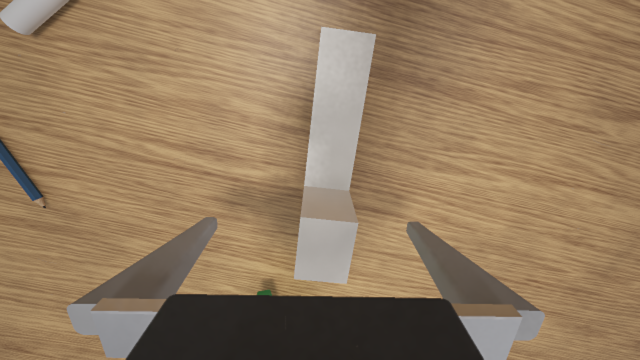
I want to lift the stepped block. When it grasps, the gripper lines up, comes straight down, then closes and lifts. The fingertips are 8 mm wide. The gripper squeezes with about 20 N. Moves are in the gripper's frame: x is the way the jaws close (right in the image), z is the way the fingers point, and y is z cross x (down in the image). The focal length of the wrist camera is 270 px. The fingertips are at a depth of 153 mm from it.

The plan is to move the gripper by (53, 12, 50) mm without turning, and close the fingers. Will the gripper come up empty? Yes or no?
Yes

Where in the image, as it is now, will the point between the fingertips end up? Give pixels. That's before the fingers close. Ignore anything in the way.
(382, 206)

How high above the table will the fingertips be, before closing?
36 mm
